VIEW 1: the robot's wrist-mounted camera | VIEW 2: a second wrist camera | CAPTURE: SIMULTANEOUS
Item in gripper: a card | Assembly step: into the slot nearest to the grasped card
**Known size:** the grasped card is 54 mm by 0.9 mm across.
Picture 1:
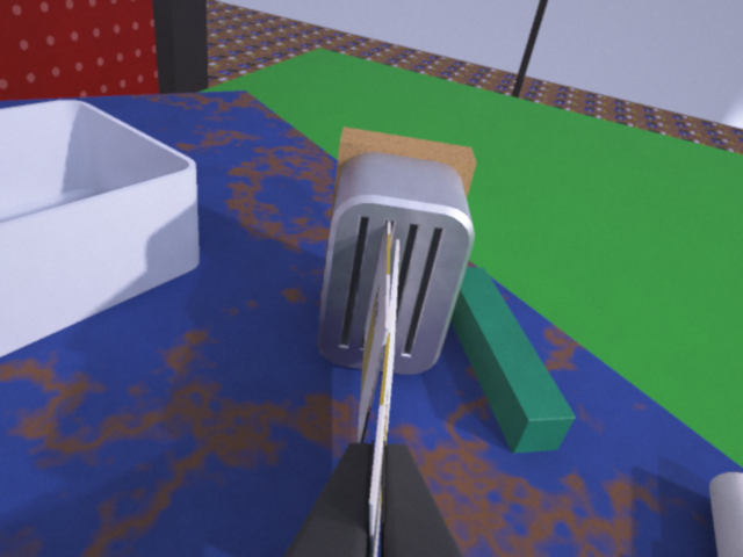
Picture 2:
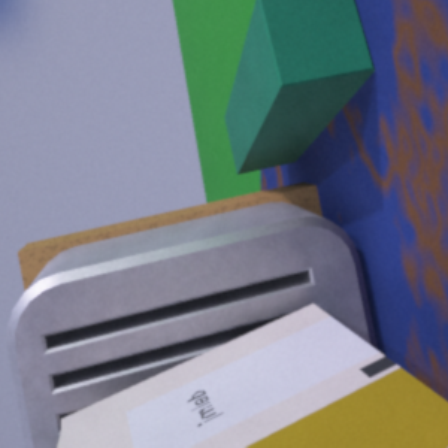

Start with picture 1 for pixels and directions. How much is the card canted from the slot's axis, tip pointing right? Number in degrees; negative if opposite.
3.6

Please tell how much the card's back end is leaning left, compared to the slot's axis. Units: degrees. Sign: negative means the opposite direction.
3.6

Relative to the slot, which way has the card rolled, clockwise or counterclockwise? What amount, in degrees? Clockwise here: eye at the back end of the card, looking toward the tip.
8.0 deg counterclockwise

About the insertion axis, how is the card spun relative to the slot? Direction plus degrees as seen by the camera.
CCW 8.0°

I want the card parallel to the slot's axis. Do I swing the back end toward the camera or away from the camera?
toward

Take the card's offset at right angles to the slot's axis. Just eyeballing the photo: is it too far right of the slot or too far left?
It's too far left.

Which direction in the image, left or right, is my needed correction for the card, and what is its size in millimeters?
Right, 1 mm

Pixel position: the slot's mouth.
(398, 294)

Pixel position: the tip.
(395, 302)

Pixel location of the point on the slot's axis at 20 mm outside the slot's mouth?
(399, 331)

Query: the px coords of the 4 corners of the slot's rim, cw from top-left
(410, 224), (418, 226), (389, 352), (382, 351)

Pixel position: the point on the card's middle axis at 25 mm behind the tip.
(390, 357)

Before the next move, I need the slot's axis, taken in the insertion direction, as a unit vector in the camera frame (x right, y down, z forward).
[0.04, -0.57, 0.82]

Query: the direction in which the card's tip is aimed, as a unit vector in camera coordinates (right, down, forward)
[0.10, -0.64, 0.76]

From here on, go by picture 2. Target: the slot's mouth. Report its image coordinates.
(190, 347)

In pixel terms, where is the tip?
(195, 359)

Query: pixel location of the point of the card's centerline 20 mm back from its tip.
(215, 397)

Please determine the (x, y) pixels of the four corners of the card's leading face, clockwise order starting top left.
(68, 415), (307, 305), (308, 309), (69, 419)

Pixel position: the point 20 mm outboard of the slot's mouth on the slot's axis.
(197, 379)

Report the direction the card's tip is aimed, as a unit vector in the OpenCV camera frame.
[-0.31, 0.04, 0.95]

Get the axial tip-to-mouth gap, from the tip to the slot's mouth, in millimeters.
5

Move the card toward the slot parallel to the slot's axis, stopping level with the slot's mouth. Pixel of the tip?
(193, 352)

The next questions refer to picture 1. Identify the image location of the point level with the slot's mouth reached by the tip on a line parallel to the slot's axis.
(395, 294)
